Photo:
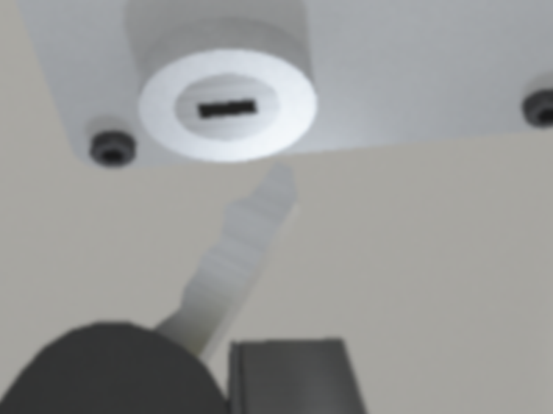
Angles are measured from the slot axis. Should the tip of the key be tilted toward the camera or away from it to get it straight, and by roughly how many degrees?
Away from the camera, 3°
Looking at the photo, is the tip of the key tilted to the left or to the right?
To the right.
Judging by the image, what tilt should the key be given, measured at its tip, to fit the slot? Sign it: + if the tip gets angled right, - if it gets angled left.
-33°
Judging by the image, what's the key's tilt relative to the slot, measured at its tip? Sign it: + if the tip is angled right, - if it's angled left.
33°
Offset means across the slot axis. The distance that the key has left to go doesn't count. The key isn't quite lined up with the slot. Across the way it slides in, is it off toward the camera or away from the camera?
toward
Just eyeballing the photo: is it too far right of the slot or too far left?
It's too far right.
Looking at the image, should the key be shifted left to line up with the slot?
Yes
